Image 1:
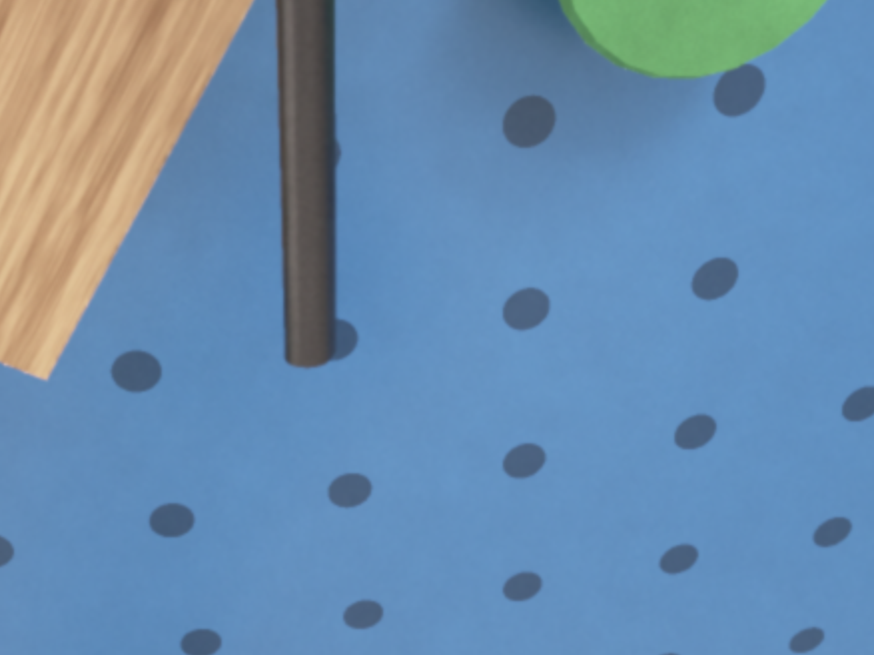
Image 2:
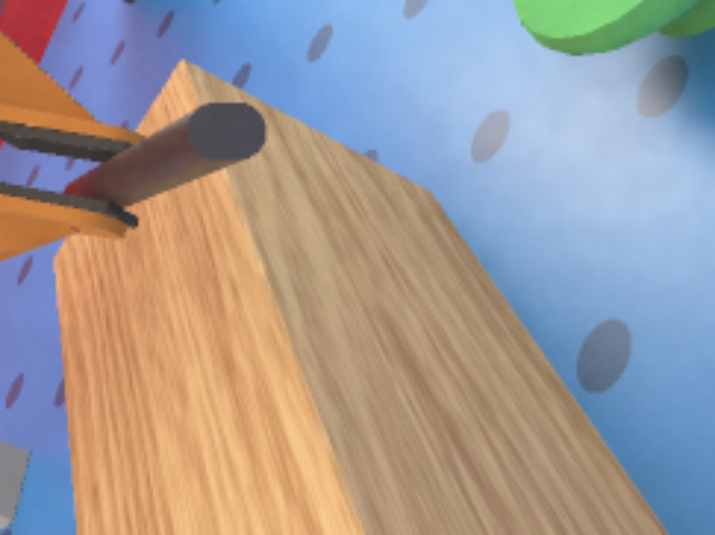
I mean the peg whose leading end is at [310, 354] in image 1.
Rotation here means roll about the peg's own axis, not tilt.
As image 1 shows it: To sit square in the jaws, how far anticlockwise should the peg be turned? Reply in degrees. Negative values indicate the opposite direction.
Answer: 19.3

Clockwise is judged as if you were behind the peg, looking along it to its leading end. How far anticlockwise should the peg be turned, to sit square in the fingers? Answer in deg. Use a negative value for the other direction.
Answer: 19.3

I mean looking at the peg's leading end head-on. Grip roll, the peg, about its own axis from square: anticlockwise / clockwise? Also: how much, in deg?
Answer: anticlockwise, 19.3°

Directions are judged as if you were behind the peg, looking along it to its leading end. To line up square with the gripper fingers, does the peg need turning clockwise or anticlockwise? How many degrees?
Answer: anticlockwise, 19.3°
